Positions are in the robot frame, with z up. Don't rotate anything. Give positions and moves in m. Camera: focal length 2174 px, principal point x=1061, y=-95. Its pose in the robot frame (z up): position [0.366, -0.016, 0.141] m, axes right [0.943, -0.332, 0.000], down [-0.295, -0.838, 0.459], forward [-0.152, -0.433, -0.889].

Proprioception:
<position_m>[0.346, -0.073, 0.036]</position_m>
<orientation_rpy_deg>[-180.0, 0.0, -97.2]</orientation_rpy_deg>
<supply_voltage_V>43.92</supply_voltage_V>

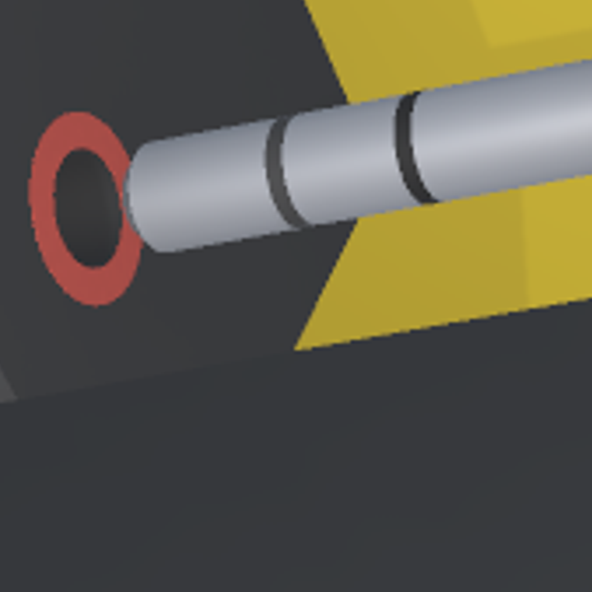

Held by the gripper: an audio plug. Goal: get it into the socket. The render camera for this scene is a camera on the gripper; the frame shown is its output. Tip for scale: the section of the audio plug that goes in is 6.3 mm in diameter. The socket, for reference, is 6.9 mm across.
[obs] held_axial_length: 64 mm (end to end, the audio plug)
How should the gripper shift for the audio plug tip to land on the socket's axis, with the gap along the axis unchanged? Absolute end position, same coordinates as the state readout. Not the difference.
[0.346, -0.073, 0.036]

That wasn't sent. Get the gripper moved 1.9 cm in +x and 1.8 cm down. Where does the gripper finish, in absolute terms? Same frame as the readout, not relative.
[0.365, -0.073, 0.018]
